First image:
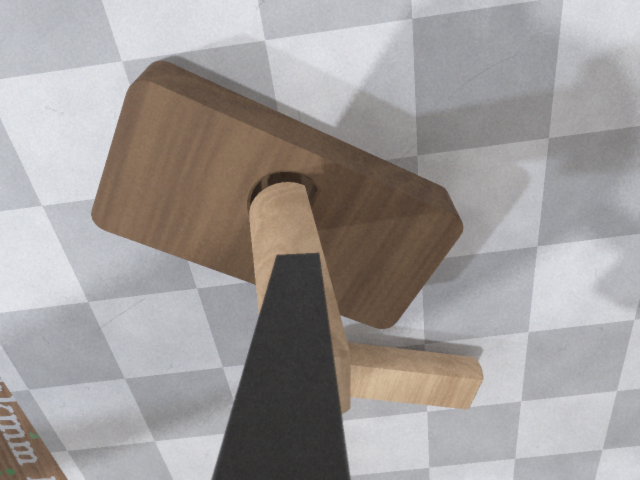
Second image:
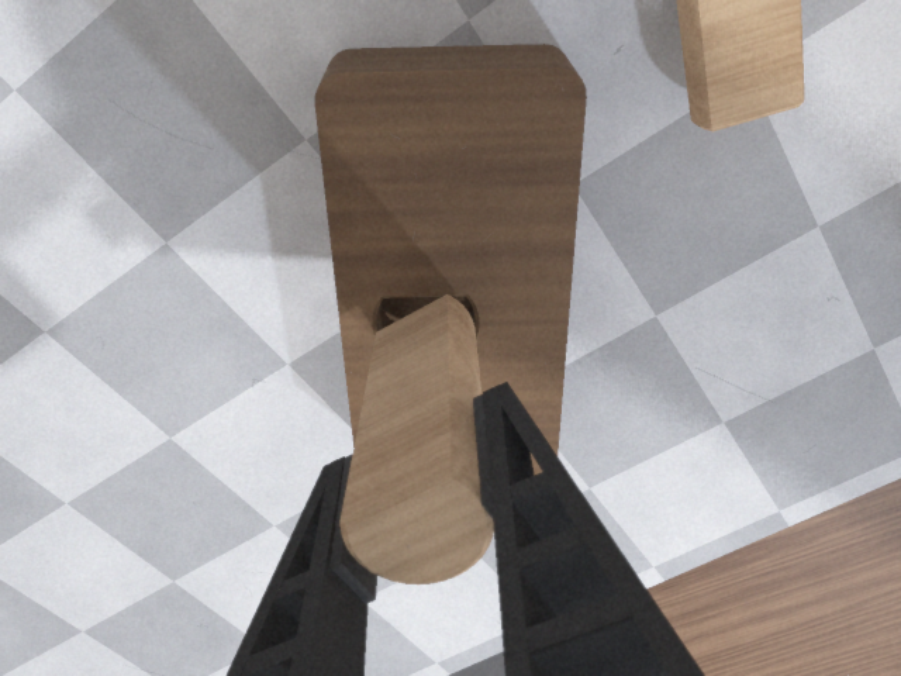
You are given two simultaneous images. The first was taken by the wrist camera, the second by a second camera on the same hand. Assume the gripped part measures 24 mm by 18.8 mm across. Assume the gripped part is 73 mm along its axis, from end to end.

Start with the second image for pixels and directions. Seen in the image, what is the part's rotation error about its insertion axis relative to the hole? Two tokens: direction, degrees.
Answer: anticlockwise 28
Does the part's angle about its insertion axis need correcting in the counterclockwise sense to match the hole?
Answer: No.
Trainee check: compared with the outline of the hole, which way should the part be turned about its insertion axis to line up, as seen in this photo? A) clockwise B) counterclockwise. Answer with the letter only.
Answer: A
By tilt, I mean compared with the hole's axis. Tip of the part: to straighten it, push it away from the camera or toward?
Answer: Toward
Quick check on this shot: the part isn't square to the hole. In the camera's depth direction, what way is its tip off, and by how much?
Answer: Away from the camera, 8°
